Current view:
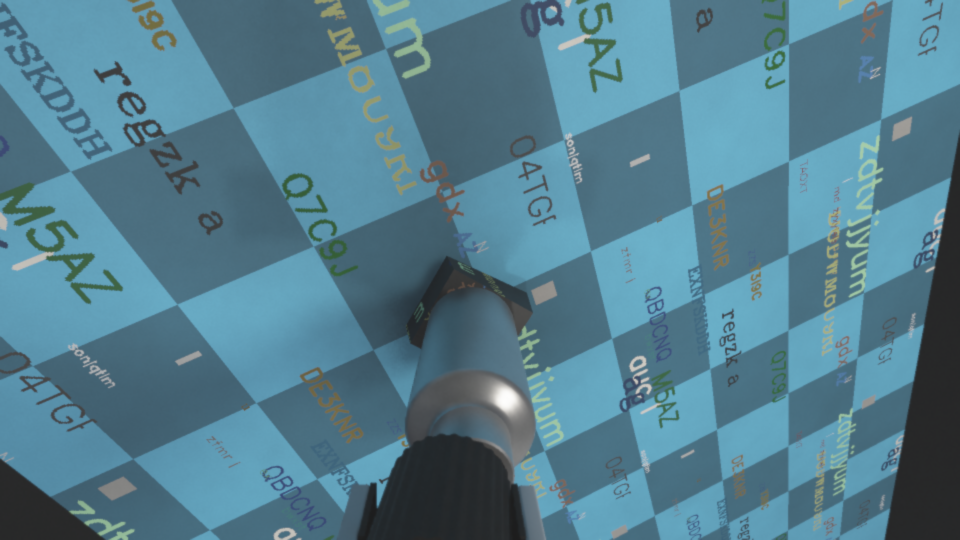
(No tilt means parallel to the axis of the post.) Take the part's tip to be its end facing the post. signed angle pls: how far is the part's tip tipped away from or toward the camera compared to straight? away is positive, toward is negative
+3.1°
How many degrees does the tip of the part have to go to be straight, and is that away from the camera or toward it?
3.1°, toward the camera
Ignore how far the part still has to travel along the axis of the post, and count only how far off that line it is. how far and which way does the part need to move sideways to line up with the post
4.8 mm right
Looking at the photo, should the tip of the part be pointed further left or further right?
It should be pointed further left.
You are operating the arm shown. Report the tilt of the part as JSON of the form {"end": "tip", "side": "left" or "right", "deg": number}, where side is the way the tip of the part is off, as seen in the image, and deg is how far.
{"end": "tip", "side": "right", "deg": 3.4}
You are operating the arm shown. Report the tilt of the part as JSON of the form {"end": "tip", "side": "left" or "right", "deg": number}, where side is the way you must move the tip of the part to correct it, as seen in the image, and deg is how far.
{"end": "tip", "side": "left", "deg": 3.4}
